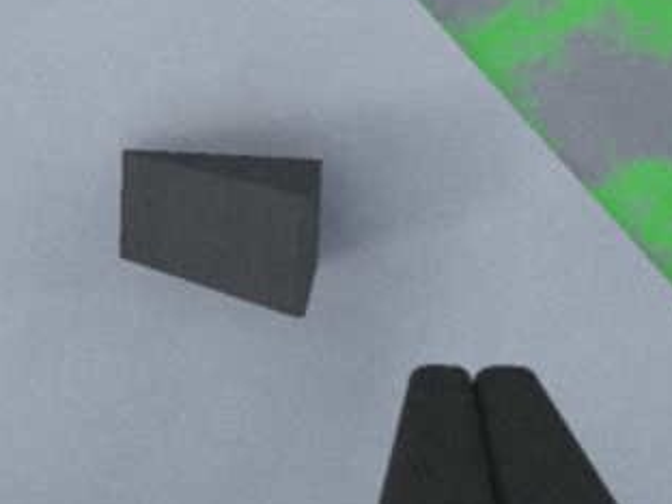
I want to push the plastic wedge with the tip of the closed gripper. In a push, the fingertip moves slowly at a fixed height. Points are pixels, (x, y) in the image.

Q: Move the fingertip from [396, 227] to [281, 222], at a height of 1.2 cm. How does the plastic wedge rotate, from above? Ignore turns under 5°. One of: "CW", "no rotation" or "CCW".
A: no rotation
